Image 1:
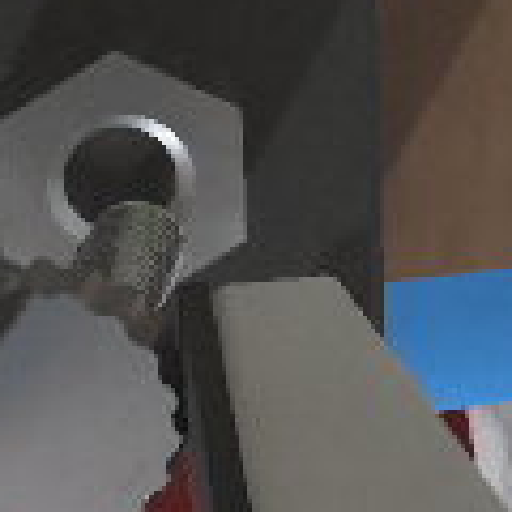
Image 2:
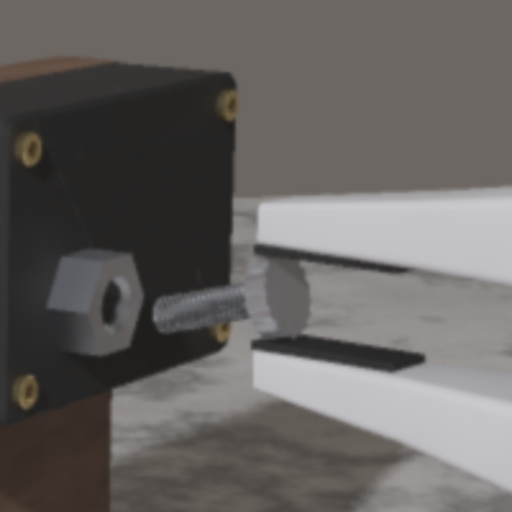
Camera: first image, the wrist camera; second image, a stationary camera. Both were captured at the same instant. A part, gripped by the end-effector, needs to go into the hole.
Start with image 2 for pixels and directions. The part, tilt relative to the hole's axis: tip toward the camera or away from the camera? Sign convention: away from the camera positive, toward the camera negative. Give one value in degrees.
4

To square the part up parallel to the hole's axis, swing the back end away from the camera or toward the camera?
Away

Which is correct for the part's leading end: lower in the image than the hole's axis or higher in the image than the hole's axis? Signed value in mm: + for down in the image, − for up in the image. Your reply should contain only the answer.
0.8

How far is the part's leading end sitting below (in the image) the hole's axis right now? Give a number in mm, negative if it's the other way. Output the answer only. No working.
0.8

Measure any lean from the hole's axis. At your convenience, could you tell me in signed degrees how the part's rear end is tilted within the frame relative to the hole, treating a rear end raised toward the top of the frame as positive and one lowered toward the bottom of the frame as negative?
+15°

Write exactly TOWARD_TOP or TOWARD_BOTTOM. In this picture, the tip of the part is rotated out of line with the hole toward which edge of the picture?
TOWARD_BOTTOM
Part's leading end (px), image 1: (139, 243)
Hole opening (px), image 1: (121, 184)
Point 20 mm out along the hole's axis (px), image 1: (137, 300)
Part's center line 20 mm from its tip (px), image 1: (54, 386)
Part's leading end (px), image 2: (162, 315)
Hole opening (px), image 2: (116, 304)
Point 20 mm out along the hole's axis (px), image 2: (222, 318)
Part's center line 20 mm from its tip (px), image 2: (267, 297)
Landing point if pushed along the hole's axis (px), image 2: (113, 309)
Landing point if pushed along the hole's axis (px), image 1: (131, 193)

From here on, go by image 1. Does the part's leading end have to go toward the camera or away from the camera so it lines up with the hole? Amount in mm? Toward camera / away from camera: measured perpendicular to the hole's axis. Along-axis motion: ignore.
Toward, 0.7 mm

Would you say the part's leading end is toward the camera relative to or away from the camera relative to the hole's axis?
Away
